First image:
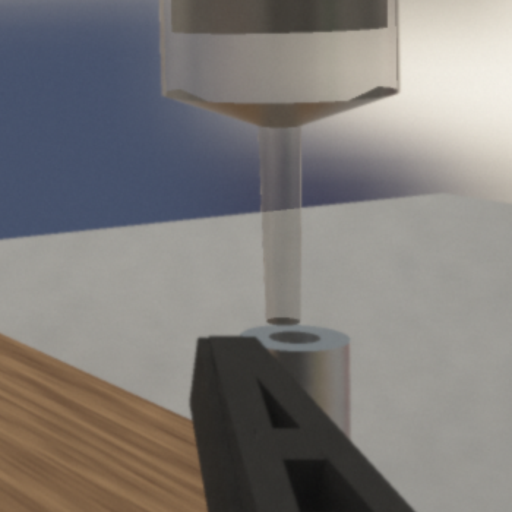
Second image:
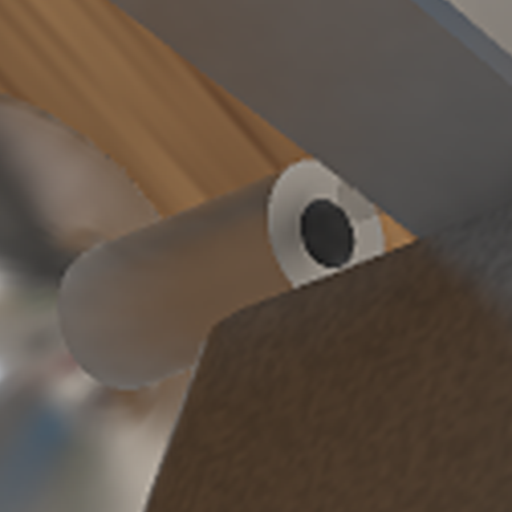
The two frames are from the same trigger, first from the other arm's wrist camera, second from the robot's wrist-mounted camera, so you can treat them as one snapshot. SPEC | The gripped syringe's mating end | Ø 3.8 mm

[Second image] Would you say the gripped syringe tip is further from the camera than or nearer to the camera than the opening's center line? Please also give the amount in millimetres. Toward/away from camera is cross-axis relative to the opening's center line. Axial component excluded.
Further, 1 mm

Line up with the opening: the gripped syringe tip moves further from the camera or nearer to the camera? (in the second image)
Nearer

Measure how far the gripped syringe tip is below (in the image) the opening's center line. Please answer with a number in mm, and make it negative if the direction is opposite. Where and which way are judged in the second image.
-1

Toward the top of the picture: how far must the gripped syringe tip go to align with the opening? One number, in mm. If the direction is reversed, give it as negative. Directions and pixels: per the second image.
-1

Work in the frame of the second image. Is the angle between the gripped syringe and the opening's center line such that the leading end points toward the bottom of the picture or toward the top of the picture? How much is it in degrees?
Down, 1°
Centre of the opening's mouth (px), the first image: (294, 337)
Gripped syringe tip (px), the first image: (283, 321)
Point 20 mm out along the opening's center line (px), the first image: (292, 119)
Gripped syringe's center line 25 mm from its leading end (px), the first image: (278, 45)
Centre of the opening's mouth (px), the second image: (327, 233)
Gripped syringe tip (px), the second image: (354, 198)
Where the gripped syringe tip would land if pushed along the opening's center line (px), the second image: (333, 207)
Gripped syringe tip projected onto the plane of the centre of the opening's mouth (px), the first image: (283, 341)

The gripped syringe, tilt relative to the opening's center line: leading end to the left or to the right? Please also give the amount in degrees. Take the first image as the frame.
Right, 1°
